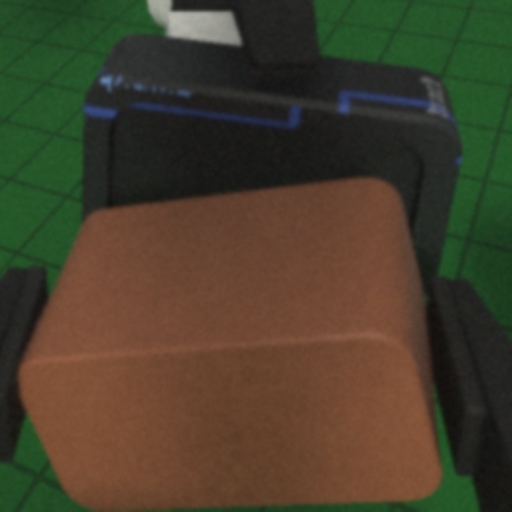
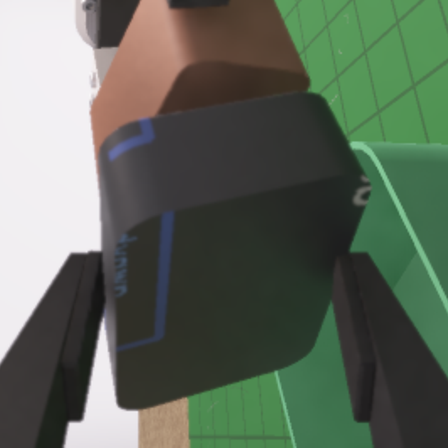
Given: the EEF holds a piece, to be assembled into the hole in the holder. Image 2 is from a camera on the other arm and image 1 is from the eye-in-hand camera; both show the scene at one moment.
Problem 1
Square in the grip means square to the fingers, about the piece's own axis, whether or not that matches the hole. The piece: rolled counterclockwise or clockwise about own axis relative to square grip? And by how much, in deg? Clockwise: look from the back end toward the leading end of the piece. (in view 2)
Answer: 16° counterclockwise
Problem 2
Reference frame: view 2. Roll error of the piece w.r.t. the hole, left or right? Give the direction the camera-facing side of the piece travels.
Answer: right
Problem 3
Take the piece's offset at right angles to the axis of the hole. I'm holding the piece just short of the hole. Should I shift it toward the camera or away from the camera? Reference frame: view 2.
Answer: I should shift it toward the camera.
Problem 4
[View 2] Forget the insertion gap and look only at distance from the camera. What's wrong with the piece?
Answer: Too far from the camera.
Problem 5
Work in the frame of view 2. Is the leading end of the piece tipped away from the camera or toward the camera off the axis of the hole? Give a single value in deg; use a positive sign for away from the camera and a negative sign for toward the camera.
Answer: 0
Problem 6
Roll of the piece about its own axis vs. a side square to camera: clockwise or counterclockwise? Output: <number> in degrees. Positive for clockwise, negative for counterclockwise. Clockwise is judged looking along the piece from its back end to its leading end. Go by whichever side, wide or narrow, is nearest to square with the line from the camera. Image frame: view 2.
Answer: -32
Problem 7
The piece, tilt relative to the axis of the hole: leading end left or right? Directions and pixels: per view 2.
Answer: left
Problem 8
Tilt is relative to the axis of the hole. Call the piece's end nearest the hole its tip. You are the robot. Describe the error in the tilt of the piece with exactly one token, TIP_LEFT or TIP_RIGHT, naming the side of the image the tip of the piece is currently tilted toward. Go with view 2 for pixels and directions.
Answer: TIP_LEFT
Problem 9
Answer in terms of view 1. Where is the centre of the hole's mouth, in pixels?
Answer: (258, 195)
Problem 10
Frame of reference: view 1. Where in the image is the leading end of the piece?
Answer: (250, 264)
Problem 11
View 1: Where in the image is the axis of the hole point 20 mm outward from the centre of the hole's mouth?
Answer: (246, 287)
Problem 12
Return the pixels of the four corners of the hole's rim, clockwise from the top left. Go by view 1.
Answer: (109, 99), (429, 142), (402, 289), (105, 244)
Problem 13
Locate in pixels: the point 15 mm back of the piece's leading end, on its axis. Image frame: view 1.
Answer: (236, 349)
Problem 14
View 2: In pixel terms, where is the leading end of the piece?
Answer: (202, 154)
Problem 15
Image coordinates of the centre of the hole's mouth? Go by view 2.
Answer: (205, 215)
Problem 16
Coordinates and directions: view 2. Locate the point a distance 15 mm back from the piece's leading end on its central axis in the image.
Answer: (186, 93)
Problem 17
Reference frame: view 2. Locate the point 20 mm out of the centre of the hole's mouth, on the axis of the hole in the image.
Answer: (178, 125)
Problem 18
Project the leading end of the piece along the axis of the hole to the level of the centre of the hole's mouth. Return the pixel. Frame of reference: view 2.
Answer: (220, 212)
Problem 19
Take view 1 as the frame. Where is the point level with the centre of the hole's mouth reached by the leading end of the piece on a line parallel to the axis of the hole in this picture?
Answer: (257, 209)
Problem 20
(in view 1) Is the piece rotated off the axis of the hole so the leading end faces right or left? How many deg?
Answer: 1° right
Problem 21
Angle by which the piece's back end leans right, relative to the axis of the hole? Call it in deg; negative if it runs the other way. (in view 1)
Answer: -1
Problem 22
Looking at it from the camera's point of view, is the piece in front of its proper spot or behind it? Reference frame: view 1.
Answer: behind
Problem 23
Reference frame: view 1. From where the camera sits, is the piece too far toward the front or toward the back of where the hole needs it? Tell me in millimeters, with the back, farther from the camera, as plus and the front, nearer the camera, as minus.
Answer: +3 mm
